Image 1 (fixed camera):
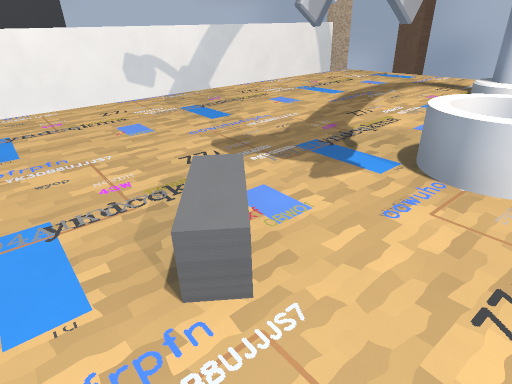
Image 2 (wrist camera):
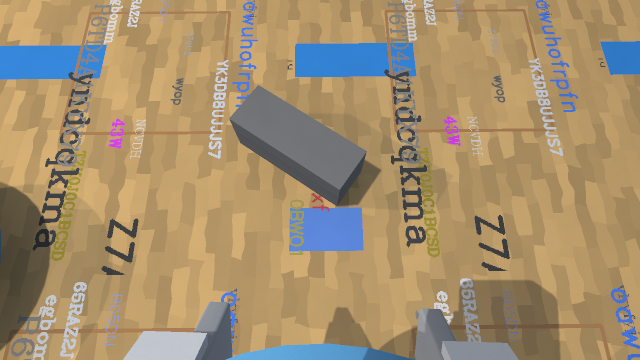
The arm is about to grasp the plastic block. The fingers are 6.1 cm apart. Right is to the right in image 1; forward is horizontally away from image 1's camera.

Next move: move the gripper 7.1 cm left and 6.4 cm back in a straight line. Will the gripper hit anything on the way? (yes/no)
no
